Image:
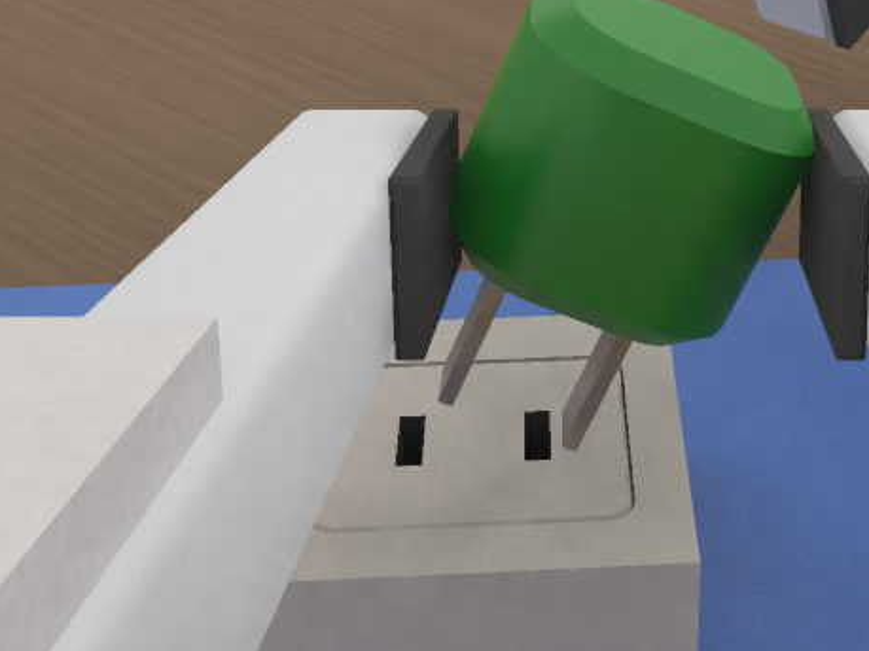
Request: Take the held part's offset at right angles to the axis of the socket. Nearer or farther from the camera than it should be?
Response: nearer
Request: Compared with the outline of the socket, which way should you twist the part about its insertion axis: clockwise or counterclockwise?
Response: Twist it counterclockwise.
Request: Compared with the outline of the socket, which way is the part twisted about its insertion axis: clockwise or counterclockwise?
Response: It's twisted clockwise.
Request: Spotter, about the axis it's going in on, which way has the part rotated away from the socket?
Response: Clockwise
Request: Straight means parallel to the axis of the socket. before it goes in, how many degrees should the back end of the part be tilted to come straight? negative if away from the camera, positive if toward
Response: +7°
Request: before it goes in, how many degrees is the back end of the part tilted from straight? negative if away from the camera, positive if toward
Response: -7°
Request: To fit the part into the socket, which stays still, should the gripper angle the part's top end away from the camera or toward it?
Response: Angle the top end 7 degrees toward the camera.
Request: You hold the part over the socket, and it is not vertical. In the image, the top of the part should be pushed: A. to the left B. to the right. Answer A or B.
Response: A
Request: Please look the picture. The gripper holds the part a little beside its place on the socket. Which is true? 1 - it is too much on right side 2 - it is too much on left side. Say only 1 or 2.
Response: 1
